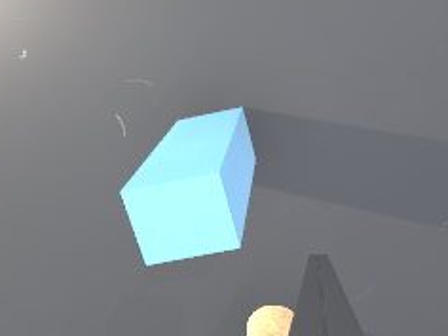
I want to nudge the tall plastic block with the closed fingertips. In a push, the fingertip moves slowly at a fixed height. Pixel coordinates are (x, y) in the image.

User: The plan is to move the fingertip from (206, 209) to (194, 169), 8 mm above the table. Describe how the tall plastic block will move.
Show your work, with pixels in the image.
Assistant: In the image, it goes mostly up.
The center of mass is at (203, 171). Projected to the push's height, it's at (214, 146).
The push's line passes left of the center of mass.
Pushing up, left of the center of mass, turns it clockwise.
Answer: It slides, and turns clockwise by about 20° (seen from above).
